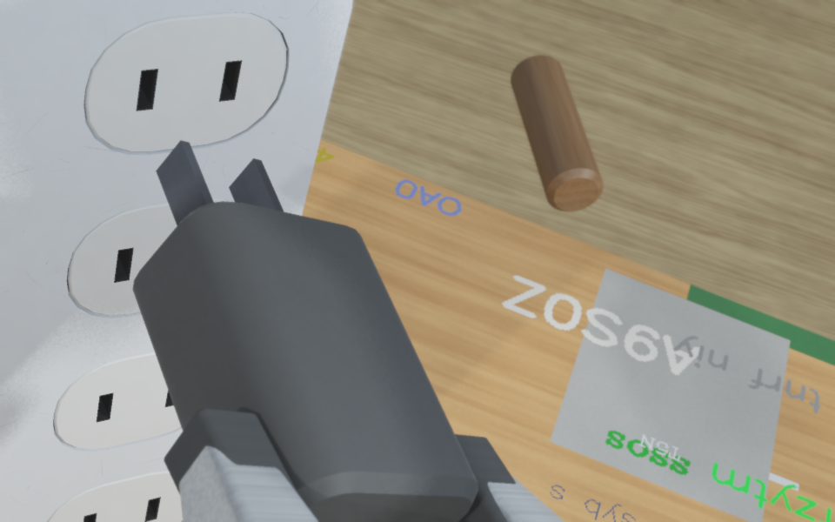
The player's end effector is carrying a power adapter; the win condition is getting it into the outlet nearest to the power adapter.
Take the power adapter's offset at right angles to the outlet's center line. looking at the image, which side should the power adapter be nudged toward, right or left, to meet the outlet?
right

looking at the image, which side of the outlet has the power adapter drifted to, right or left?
left

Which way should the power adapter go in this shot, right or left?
It should go right.

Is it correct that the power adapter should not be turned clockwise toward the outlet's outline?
Yes

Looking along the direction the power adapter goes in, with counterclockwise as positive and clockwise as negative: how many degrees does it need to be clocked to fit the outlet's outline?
24°

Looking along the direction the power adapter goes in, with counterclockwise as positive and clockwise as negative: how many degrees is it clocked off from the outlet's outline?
-24°

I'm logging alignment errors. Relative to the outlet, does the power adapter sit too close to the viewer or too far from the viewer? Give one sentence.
It sits too far from the viewer.

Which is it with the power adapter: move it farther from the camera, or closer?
Move it closer to the camera, 1.9 mm.

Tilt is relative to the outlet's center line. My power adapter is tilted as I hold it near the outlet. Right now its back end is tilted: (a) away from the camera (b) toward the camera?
a

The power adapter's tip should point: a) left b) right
a

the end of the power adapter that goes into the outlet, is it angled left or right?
right

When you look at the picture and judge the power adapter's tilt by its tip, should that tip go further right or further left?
The tip should go further left.
